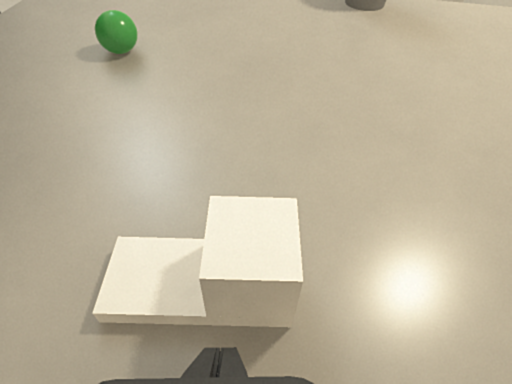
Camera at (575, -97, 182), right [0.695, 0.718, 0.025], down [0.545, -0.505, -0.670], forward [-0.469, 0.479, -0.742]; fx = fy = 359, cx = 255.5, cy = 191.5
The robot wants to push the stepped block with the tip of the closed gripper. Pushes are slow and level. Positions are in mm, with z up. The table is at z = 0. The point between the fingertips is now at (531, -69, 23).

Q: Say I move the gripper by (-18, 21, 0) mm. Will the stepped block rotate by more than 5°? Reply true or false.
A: false

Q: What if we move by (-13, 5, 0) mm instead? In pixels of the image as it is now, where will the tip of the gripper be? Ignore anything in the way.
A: (209, 324)

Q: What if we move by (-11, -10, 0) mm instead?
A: (185, 351)
